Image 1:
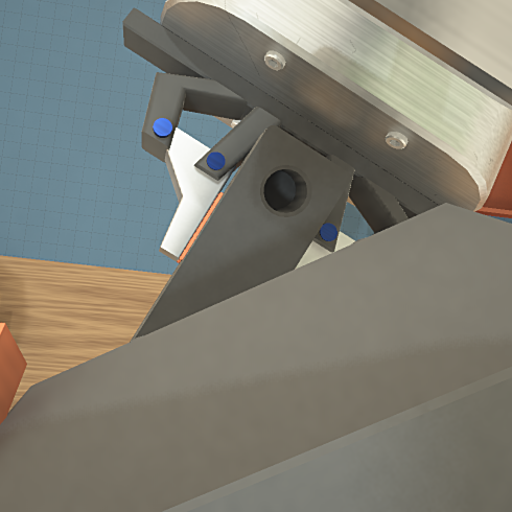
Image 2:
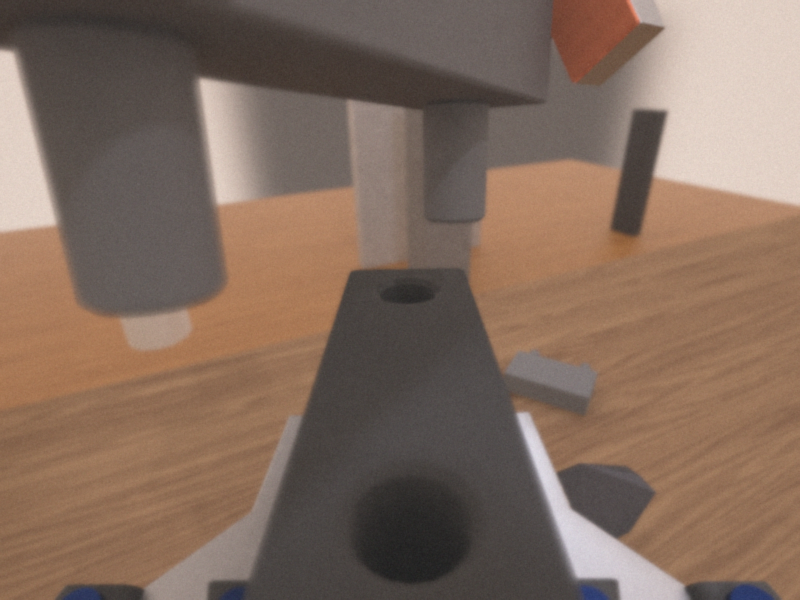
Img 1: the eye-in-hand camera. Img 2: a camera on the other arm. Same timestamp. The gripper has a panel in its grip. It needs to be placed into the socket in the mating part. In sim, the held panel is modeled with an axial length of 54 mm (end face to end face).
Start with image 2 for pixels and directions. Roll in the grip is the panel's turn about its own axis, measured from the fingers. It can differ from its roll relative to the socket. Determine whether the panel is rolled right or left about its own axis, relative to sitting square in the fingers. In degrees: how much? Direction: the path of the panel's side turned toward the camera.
Right, 25.1 degrees
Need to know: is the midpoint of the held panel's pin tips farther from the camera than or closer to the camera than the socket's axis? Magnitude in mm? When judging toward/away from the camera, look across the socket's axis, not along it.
Farther, 0.4 mm
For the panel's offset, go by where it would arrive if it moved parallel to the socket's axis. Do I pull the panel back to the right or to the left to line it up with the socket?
right
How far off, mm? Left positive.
4.9 mm
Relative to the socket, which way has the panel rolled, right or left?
Left
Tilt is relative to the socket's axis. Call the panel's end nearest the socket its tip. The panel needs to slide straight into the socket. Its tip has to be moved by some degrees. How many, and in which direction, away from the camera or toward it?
6.1 degrees, away from the camera.
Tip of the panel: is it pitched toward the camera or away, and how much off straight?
Toward, 6.1°
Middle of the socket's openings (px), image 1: (230, 278)
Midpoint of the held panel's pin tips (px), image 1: (255, 310)
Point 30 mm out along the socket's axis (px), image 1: (236, 321)
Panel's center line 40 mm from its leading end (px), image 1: (265, 461)
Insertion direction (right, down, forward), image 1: [-0.05, -0.04, 1.00]
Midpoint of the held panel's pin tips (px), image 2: (360, 244)
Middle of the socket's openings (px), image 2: (408, 360)
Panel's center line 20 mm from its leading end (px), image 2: (349, 32)
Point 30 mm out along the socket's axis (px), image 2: (403, 79)
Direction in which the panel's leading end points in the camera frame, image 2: [0.02, 0.95, 0.30]
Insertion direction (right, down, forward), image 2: [0.02, 0.92, 0.40]
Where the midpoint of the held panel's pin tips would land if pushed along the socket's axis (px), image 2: (366, 360)
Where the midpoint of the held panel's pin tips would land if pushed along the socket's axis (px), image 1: (250, 291)
